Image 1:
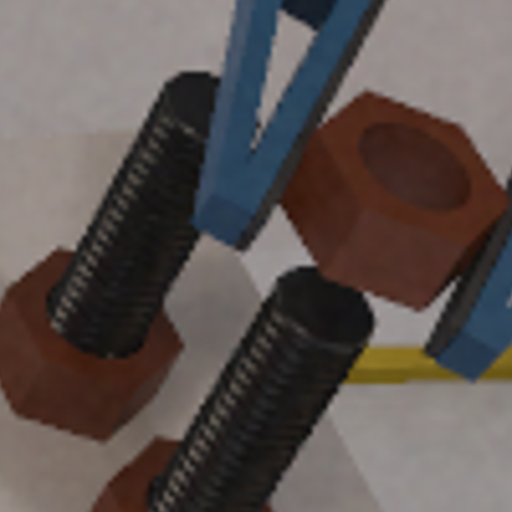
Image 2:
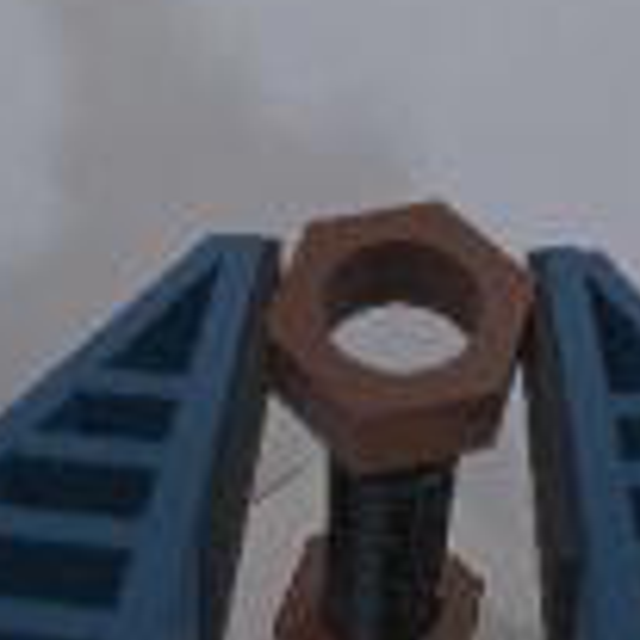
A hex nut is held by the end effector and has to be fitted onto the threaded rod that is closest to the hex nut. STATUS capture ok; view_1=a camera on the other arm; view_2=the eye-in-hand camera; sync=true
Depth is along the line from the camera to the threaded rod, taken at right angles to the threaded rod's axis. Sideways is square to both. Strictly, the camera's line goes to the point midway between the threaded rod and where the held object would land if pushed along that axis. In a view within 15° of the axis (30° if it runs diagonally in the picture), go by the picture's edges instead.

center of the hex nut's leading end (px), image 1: (370, 235)
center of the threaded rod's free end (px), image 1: (326, 304)
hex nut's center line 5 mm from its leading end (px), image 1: (396, 194)
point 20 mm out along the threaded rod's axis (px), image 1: (422, 149)
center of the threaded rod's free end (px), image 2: (394, 433)
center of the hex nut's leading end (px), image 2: (398, 367)
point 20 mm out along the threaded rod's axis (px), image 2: (406, 278)
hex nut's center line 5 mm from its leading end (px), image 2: (400, 331)
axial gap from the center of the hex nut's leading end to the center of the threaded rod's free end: 9.2 mm
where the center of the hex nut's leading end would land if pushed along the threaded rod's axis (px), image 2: (393, 434)
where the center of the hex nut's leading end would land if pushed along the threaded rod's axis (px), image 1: (327, 305)
